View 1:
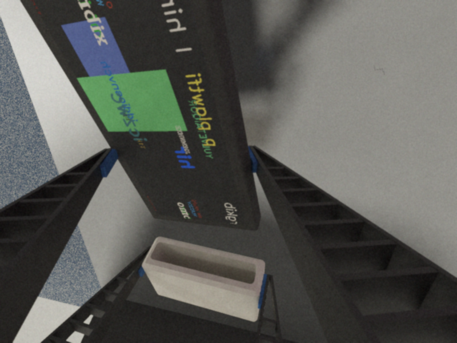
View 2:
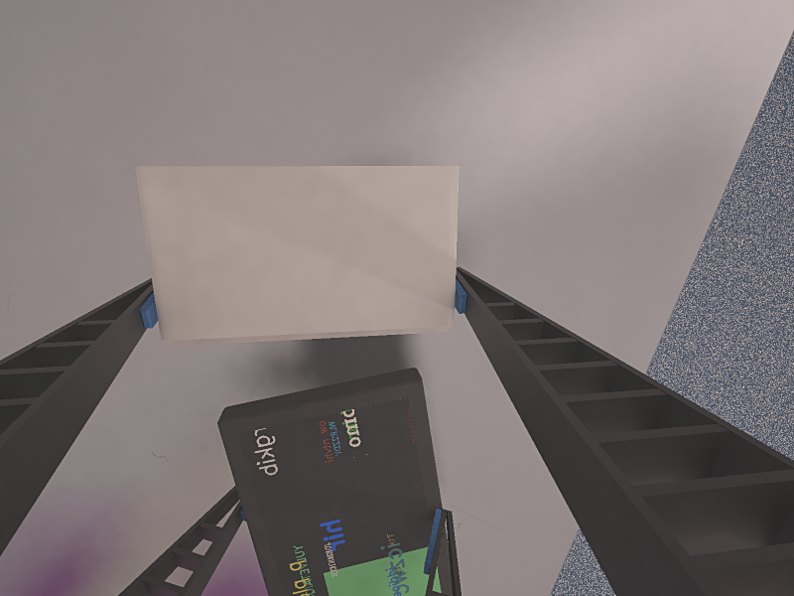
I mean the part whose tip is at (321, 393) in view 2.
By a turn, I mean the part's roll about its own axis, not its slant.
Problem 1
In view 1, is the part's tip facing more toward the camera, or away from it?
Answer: Away
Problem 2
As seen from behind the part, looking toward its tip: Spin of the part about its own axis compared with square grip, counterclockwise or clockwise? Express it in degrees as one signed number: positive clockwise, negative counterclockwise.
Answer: 23
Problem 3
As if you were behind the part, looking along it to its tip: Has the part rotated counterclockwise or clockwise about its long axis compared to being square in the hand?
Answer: Clockwise
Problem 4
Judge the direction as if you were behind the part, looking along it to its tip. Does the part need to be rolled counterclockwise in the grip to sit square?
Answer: Yes
